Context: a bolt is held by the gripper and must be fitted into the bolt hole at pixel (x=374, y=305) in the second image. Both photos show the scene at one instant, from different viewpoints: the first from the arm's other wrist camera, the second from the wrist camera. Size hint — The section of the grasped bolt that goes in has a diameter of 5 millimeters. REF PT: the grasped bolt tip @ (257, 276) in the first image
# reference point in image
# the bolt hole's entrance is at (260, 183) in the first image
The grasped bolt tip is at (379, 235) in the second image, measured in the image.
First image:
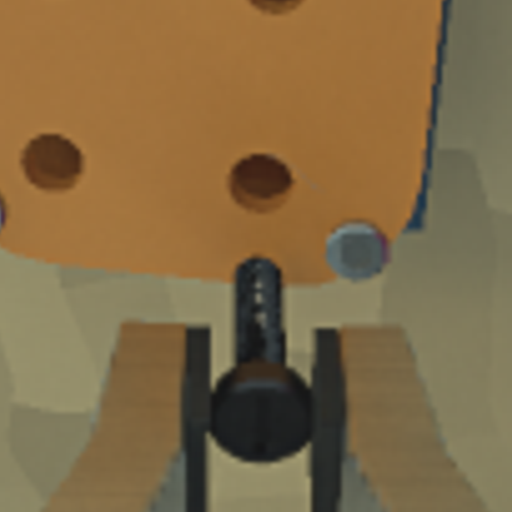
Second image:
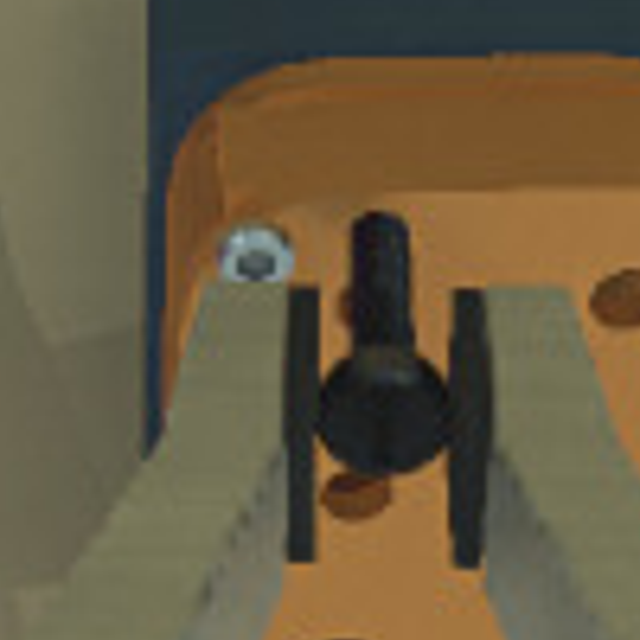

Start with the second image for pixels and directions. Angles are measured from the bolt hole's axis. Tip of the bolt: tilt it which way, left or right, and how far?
5.6° to the left

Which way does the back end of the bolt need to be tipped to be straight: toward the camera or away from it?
The back end needs to be tipped away from the camera.

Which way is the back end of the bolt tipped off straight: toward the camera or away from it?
The back end is tipped toward the camera.

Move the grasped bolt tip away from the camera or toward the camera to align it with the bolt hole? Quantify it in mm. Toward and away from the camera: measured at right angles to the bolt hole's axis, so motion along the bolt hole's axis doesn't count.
away, 9.0 mm

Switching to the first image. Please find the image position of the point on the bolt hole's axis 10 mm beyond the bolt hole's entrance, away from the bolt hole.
(250, 224)

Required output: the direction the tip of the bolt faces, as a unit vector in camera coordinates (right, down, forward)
[0.07, -0.53, 0.84]

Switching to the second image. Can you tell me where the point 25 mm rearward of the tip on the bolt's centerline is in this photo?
(383, 420)

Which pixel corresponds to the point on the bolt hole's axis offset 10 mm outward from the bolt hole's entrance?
(390, 384)

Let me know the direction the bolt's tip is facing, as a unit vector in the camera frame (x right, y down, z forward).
[0.07, -0.53, 0.84]

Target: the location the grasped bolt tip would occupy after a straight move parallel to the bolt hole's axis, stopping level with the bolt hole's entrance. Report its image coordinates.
(375, 216)

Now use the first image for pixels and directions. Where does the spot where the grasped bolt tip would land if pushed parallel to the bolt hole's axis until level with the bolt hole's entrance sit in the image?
(260, 265)
